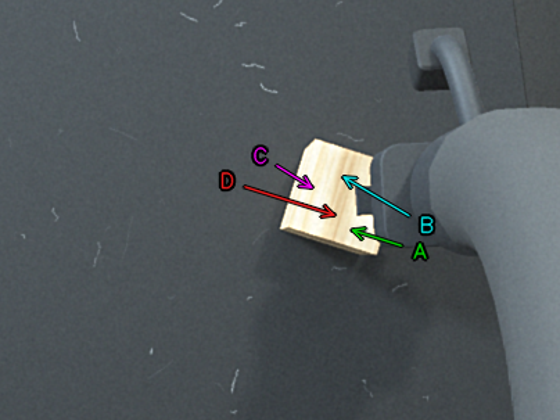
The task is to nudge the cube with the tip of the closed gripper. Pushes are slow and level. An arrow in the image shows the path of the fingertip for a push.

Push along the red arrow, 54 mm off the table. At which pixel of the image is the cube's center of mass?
[338, 199]

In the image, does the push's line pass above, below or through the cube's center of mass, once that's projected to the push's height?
Below it

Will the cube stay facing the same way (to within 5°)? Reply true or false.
false
